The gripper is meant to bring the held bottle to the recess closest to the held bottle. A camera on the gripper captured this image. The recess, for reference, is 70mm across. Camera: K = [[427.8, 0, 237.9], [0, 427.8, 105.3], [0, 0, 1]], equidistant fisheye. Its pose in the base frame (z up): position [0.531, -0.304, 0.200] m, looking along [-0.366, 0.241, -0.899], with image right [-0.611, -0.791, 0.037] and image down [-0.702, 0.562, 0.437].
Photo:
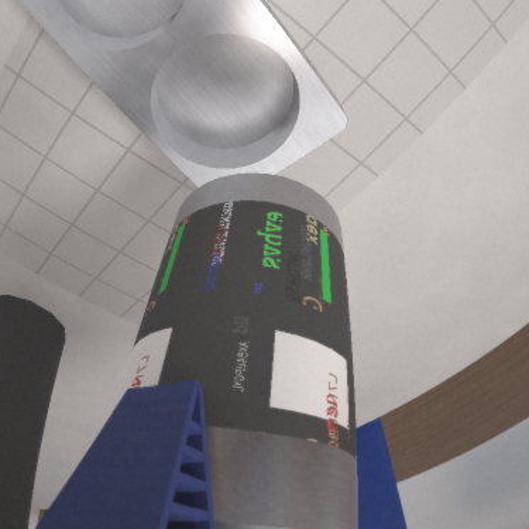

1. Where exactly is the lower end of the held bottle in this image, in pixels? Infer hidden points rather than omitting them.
(257, 235)
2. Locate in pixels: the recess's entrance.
(225, 106)
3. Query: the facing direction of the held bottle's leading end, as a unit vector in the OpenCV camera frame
[0.11, -0.46, 0.88]
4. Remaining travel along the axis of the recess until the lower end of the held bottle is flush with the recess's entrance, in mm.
64.9 mm
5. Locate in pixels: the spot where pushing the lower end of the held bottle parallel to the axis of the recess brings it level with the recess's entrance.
(247, 143)
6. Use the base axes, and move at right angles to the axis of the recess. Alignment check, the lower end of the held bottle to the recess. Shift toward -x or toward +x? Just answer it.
+x
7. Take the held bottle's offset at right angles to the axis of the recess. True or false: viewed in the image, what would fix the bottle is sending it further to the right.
False
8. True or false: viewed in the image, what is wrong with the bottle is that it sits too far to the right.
True
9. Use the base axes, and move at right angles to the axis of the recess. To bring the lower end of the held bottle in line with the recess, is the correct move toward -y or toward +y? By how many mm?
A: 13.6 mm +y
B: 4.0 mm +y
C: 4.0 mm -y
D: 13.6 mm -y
C
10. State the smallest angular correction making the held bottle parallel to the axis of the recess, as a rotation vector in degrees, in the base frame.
[8, -4, 0]
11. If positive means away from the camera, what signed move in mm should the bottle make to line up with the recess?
-20.9 mm
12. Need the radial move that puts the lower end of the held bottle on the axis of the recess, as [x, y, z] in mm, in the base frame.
[22.6, -4.0, 0.0]
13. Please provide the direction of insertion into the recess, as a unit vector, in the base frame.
[0.00, 0.00, -1.00]
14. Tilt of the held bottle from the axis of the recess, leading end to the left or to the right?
Right
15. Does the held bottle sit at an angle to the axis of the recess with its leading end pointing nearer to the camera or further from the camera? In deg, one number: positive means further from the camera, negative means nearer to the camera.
-1
